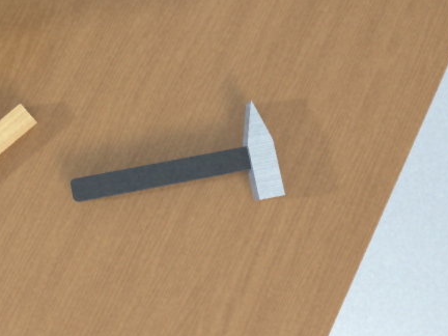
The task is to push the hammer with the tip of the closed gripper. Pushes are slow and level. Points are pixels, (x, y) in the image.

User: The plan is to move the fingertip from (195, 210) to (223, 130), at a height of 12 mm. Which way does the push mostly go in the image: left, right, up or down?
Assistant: up

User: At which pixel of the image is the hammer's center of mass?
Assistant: (250, 160)

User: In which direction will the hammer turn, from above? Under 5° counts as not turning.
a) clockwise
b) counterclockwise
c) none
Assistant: a
